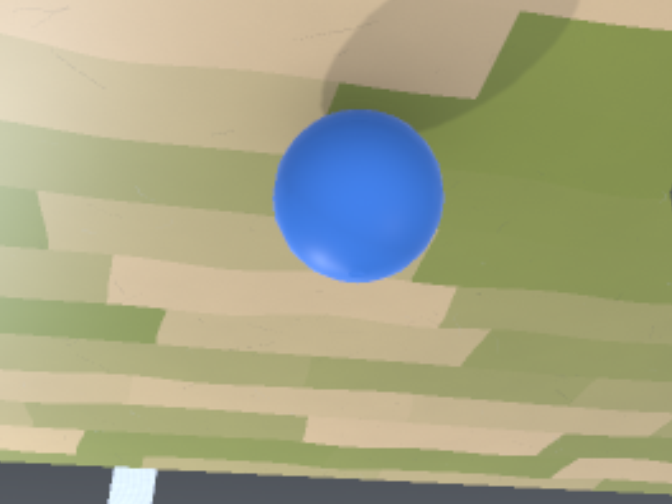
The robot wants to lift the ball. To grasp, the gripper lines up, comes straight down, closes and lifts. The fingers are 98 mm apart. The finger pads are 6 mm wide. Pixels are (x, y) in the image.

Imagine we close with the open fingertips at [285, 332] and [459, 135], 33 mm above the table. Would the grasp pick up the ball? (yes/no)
no
